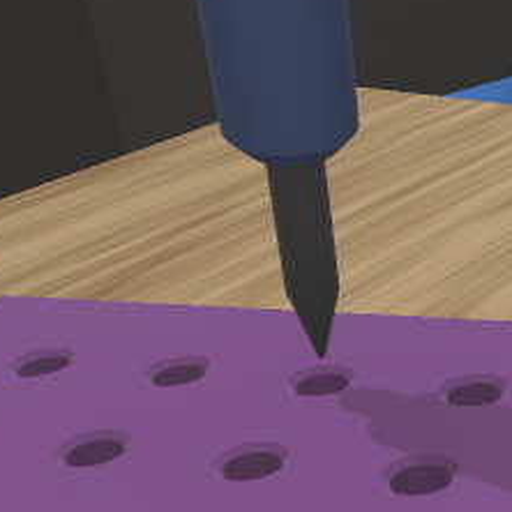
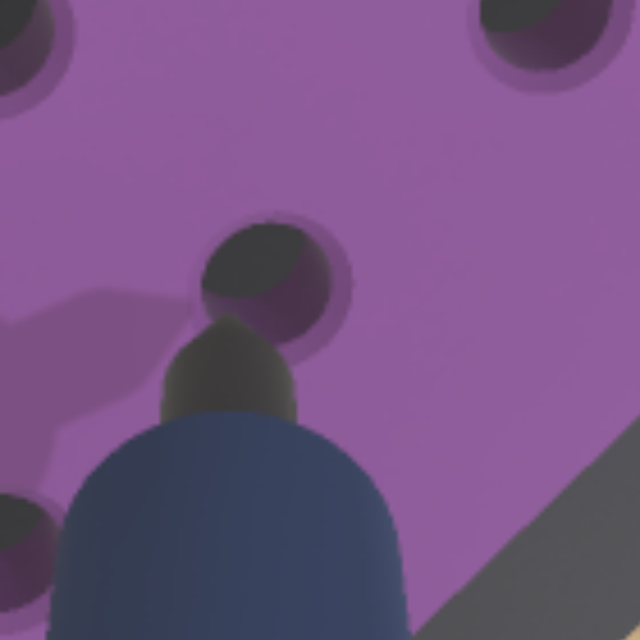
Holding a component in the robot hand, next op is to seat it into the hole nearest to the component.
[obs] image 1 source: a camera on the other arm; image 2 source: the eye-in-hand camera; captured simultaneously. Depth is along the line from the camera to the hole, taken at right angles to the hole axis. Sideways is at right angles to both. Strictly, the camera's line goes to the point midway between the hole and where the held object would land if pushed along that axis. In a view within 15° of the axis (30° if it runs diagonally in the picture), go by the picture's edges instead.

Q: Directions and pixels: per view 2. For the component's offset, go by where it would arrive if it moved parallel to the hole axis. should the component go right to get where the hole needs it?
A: yes
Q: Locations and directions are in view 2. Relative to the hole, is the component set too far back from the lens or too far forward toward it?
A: Too far forward toward the lens, 1 mm.
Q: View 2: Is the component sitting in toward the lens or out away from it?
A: in
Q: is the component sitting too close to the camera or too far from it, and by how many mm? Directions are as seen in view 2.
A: too close to the camera, 1 mm
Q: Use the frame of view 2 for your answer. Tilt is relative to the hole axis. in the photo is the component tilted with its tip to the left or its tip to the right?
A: right
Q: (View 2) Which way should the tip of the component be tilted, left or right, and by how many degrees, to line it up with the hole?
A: Left, 9 degrees
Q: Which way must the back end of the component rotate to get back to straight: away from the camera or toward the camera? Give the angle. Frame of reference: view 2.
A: Away from the camera, 5°
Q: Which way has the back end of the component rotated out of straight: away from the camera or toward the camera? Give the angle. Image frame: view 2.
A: Toward the camera, 5°
